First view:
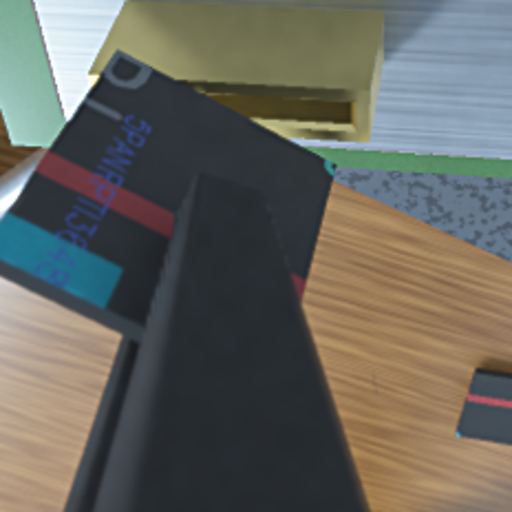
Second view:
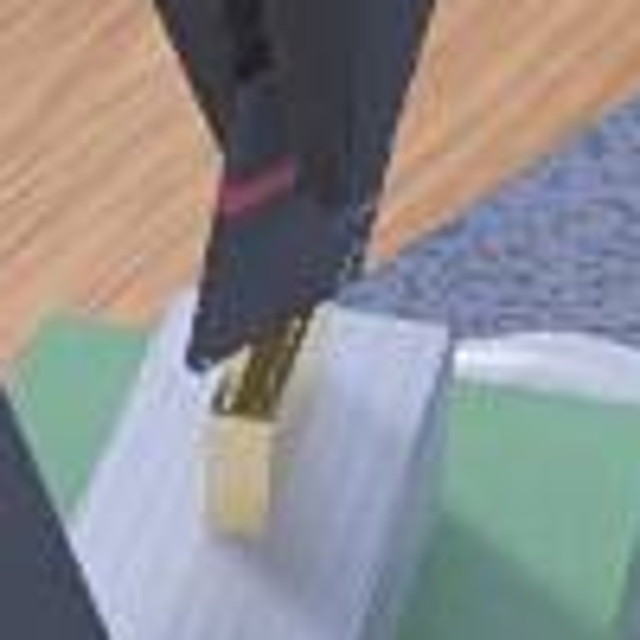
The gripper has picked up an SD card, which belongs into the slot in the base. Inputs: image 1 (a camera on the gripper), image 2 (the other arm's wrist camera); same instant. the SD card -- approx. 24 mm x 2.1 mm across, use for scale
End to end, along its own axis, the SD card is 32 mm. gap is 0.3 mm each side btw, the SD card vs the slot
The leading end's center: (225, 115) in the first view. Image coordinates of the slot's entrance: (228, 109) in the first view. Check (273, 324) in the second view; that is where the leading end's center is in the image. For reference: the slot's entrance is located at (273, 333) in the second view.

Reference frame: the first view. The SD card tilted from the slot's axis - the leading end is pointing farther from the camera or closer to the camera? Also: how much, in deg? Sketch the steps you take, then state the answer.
If it were straight, the SD card would be seen about 39° from end-on
It's seen about 32° from end-on
Its tail end leans 39 - 32 = 7° closer to the camera, so its leading end points farther from the camera
Answer: 7° farther

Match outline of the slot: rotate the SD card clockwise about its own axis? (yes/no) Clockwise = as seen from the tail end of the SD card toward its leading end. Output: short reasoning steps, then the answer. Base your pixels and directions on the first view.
Across its leading end, its midline runs from (114, 56) to (332, 171)
Matched to the slot, that would run from (109, 107) to (346, 122)
So it's rolled about 28° clockwise
Answer: no

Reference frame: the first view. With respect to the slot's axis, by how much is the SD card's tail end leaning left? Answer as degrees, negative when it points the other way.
3
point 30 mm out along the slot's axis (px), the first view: (151, 338)
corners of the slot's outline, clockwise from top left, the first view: (107, 90), (351, 105), (351, 127), (112, 112)
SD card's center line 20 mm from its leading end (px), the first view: (172, 234)
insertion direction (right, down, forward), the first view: [0.16, -0.74, 0.66]
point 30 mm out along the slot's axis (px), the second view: (286, 65)
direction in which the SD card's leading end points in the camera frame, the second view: [-0.08, 0.70, 0.71]
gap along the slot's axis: 1.0 mm
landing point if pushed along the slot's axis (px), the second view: (273, 333)
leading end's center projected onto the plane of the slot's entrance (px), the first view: (227, 109)
